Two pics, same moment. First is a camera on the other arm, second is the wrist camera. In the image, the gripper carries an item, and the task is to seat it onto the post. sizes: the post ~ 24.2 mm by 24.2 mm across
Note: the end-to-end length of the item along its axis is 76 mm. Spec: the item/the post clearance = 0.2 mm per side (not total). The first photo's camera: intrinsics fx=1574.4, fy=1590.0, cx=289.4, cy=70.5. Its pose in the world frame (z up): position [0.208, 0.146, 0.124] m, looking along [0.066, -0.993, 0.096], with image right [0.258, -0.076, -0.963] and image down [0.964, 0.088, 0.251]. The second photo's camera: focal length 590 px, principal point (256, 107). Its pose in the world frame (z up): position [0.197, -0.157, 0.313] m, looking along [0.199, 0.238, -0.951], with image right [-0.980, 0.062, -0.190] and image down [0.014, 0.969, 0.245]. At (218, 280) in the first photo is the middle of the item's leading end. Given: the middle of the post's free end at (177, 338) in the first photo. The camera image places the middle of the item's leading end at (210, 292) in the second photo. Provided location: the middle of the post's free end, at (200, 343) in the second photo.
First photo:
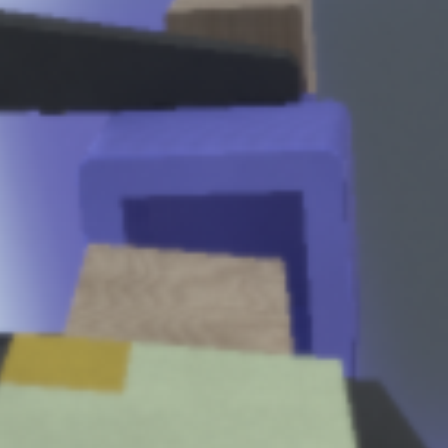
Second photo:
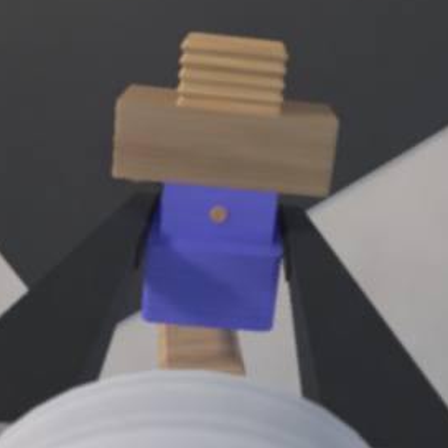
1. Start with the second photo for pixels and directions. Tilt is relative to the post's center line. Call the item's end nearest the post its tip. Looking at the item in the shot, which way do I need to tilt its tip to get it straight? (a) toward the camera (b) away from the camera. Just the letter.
b

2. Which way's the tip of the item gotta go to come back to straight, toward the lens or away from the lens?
Away

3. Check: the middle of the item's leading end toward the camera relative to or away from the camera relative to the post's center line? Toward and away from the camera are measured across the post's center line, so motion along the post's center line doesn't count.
Away

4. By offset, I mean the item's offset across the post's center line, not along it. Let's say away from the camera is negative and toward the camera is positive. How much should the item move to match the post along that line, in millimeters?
+5.1 mm

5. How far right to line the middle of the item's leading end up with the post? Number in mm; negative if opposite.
-2.3

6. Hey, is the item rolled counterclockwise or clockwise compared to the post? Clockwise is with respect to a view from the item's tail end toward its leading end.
Clockwise

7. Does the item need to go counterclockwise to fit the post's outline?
Yes

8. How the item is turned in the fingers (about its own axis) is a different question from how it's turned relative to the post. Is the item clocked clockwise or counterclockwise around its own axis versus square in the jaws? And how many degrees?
0 degrees
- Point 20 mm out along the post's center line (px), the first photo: (182, 284)
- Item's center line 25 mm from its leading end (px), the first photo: (236, 216)
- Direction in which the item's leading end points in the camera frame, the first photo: [-0.07, 0.26, -0.96]
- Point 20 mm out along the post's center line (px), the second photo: (203, 287)
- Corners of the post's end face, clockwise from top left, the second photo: (165, 322), (229, 318), (238, 366), (167, 371)
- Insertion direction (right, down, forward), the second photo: [-0.07, 0.94, 0.34]
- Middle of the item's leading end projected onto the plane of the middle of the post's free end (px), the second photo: (208, 331)
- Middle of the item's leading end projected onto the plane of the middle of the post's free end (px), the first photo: (217, 319)
